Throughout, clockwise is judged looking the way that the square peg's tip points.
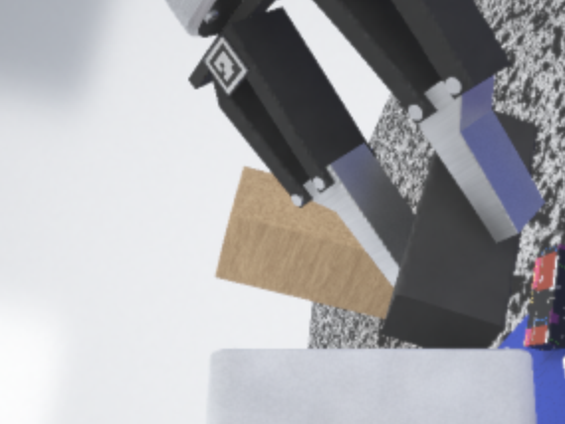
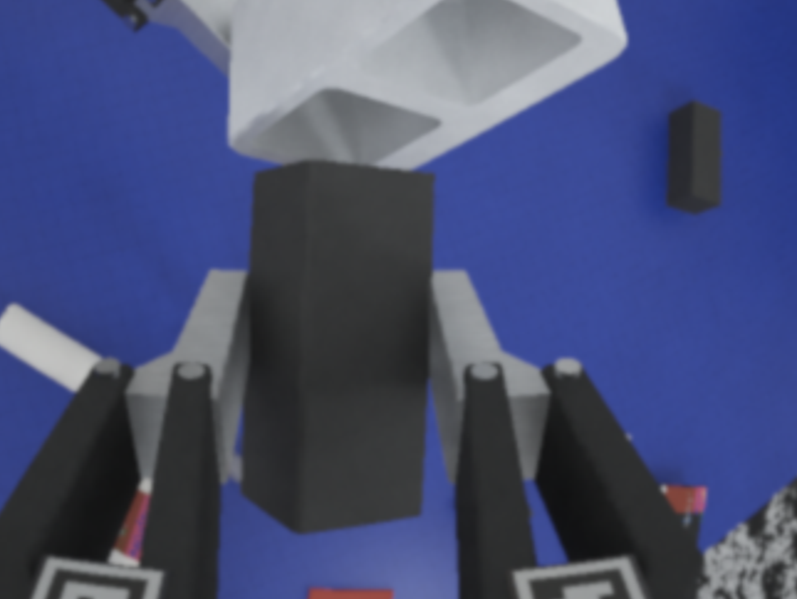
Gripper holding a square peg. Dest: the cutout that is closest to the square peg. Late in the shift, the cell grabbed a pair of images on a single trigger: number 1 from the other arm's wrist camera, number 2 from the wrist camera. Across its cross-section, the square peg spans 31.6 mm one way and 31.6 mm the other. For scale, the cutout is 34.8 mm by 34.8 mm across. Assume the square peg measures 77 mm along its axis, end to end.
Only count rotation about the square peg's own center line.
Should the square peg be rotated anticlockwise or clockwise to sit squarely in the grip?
anticlockwise
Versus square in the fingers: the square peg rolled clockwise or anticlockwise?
clockwise
